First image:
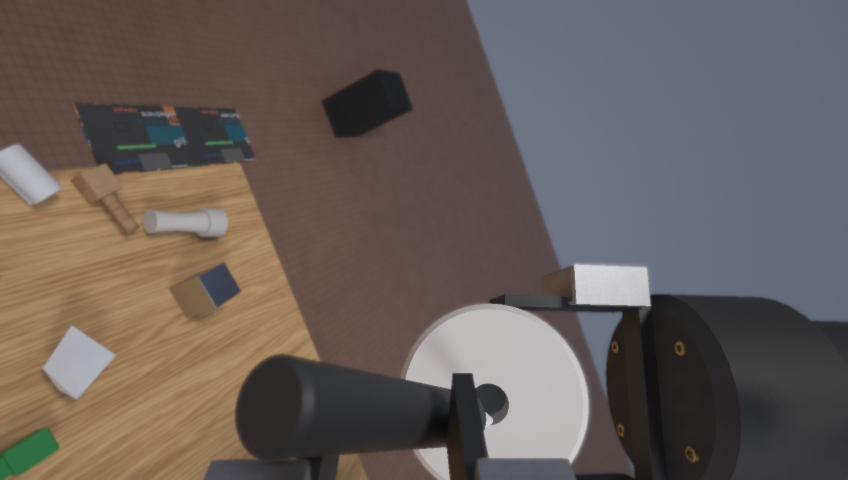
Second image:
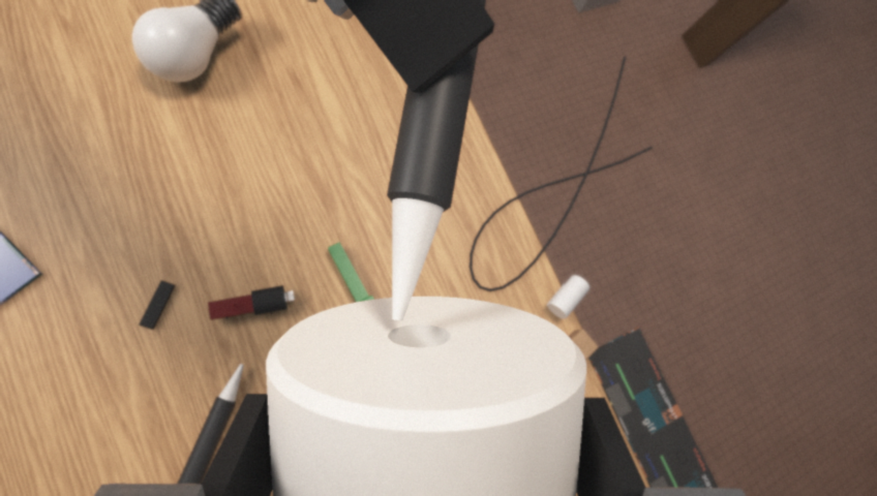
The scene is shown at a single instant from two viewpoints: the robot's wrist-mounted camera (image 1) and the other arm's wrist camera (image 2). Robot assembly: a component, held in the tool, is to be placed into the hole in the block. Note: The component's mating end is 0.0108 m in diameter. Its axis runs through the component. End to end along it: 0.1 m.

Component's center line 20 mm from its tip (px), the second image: [414, 224]
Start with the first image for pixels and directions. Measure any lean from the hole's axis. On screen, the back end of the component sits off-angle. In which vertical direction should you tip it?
Down
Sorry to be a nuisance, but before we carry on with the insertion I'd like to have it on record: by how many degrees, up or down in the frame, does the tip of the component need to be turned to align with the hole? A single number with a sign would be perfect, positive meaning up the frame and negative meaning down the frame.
+9°
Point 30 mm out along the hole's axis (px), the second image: [421, 188]
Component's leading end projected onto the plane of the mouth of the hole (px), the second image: [397, 335]
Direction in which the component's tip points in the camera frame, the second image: [-0.17, 0.98, -0.13]
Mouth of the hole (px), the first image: [488, 404]
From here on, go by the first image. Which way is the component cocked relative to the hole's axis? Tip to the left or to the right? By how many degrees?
17° right
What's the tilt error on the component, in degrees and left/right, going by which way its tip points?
17° right
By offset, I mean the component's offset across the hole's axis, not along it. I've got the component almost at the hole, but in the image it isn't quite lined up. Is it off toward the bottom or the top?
bottom
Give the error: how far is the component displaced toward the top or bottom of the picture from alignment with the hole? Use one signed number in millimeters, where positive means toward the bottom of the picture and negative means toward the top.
+5 mm
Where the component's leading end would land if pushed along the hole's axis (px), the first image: [489, 418]
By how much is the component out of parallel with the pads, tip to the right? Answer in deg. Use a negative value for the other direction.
+28
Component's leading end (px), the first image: [489, 420]
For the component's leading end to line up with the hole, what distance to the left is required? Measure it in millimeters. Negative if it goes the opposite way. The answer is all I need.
0
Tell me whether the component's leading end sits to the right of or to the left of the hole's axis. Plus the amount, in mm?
0 mm
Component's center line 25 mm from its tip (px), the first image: [462, 418]
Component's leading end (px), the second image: [397, 320]
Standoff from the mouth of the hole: 3 mm
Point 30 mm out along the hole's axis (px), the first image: [489, 418]
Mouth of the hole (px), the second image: [419, 335]
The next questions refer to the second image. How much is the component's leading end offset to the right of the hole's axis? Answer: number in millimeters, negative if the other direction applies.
-5
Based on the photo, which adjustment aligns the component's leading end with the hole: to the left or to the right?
Right
